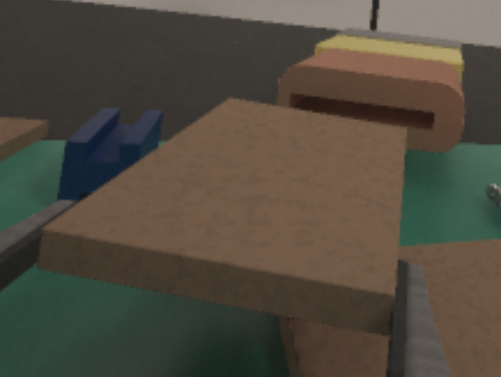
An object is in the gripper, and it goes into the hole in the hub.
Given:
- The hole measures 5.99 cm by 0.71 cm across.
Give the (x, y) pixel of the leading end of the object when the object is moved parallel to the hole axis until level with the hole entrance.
[341, 97]

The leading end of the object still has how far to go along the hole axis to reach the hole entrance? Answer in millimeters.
Hard to tell from this far: roughly 38 to 61 mm. A closer look would help.

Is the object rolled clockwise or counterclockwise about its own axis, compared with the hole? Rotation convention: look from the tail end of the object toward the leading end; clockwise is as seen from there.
Clockwise

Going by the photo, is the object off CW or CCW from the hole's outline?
It's off 3° CW.

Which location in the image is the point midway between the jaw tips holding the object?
[238, 242]

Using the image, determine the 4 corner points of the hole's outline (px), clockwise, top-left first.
[290, 93], [434, 112], [433, 130], [288, 110]

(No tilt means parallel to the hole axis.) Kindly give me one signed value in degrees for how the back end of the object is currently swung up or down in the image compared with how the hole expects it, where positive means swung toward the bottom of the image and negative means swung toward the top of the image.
+3°

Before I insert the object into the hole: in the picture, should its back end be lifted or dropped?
Lifted

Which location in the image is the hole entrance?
[360, 111]

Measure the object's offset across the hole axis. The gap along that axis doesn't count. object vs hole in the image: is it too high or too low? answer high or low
high

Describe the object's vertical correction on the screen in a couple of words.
Move it down

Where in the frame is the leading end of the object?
[316, 122]

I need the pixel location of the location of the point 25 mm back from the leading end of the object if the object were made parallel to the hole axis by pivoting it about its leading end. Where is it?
[294, 145]

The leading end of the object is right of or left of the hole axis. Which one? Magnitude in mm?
8.2 mm left

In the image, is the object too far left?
Yes

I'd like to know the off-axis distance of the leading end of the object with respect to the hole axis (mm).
10.0
